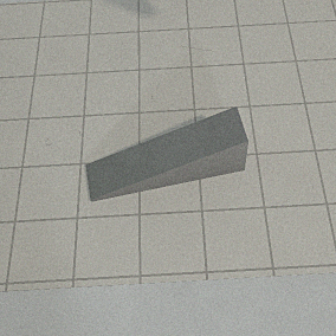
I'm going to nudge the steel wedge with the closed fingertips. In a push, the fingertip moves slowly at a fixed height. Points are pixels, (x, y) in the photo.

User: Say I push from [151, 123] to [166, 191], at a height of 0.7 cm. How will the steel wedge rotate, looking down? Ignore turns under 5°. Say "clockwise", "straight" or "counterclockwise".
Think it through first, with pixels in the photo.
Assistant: In the photo, it goes mostly down.
The center of mass is at [185, 154]. Projected to the push's height, it's at [186, 158].
The push's line passes left of the center of mass.
Pushing down, left of the center of mass, turns it counterclockwise.
Answer: counterclockwise
